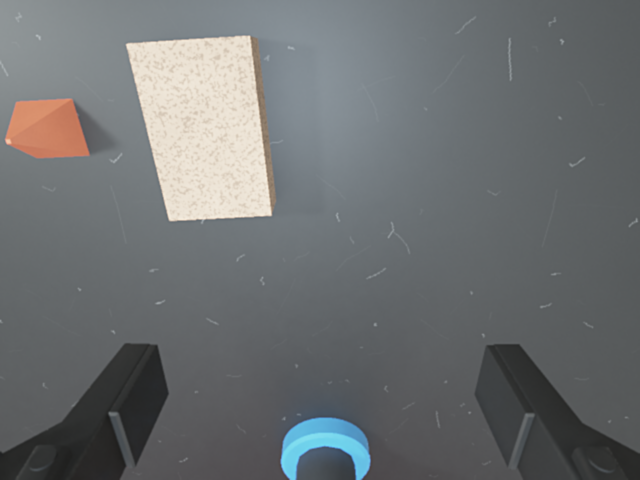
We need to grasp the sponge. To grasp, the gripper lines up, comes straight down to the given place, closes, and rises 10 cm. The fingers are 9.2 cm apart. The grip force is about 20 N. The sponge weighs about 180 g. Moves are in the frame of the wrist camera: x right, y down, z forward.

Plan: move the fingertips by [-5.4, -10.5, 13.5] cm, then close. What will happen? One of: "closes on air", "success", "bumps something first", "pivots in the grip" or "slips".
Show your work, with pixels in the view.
Open fingertips: [165, 136] and [308, 136]
Their height above the table: 2.0 cm
Way in: a finger hits the sponge at [159, 154].
Answer: bumps something first

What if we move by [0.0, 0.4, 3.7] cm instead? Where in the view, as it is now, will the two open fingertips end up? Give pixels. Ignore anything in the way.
[202, 346] and [439, 347]

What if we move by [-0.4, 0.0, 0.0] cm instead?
[149, 369] and [464, 369]

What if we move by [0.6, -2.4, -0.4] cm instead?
[179, 290] and [507, 290]
